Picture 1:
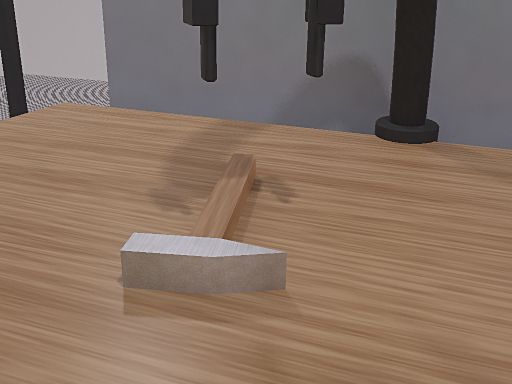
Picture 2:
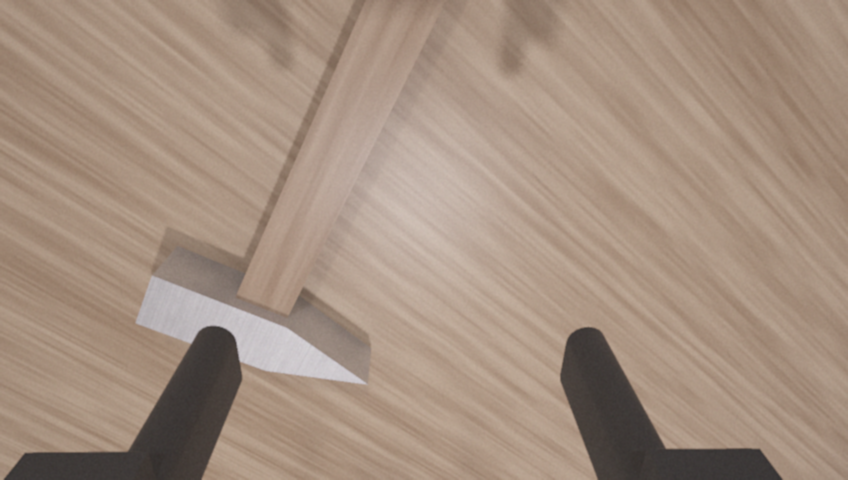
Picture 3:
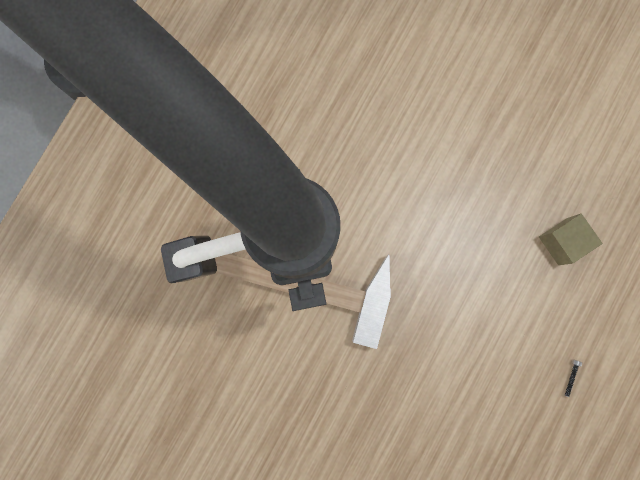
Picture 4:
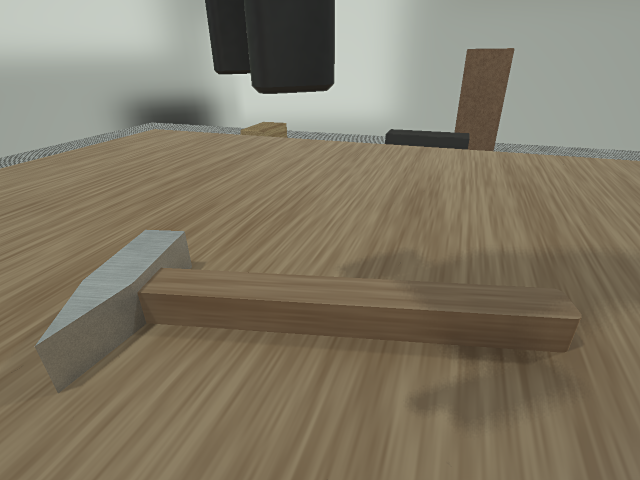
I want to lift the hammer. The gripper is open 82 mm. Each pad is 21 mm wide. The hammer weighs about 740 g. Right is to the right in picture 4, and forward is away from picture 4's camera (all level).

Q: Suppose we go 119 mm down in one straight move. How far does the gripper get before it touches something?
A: About 113 mm
